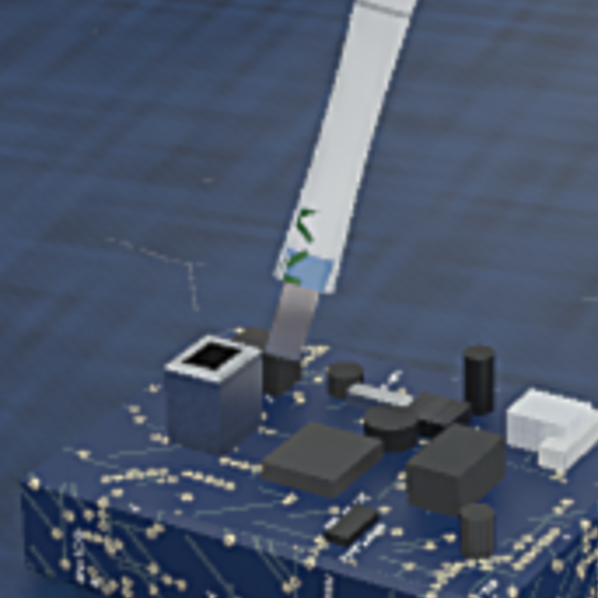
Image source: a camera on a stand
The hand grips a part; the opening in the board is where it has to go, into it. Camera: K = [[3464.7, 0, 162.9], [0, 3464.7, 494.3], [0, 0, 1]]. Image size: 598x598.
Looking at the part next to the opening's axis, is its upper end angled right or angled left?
Right

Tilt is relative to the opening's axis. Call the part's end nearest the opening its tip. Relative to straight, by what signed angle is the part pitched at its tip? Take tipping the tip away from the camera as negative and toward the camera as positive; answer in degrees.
+13.5°

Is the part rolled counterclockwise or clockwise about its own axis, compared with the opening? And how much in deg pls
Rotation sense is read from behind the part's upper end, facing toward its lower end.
Hard to tell from this view: somewhere between 21.0° counterclockwise and 55.0° counterclockwise. A closer look or another angle would help.

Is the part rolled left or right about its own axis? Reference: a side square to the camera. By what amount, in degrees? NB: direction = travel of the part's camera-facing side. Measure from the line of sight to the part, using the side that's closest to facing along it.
Hard to tell from this view: somewhere between 14.0° left and 20.0° right. A closer look or another angle would help.

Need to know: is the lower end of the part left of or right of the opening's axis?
Right

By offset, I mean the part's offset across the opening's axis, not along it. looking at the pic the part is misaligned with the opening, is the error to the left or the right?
to the right

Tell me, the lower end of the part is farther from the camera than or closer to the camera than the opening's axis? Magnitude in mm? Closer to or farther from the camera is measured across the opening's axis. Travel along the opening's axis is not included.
2.2 mm closer

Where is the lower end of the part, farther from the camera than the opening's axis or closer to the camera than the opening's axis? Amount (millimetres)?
2.2 mm closer

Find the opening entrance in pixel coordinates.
(212, 356)

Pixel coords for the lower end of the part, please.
(283, 352)

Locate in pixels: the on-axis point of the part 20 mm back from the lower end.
(332, 182)

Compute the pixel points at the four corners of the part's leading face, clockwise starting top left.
(268, 342), (302, 351), (299, 362), (265, 352)

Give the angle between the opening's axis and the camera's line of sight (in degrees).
63.1

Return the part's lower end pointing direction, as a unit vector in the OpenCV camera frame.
[-0.26, 0.93, 0.27]

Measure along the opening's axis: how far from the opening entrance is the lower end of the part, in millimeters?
1.3 mm

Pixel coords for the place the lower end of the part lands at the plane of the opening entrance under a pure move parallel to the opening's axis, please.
(283, 362)

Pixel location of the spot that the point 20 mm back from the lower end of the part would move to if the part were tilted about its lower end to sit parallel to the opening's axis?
(279, 188)
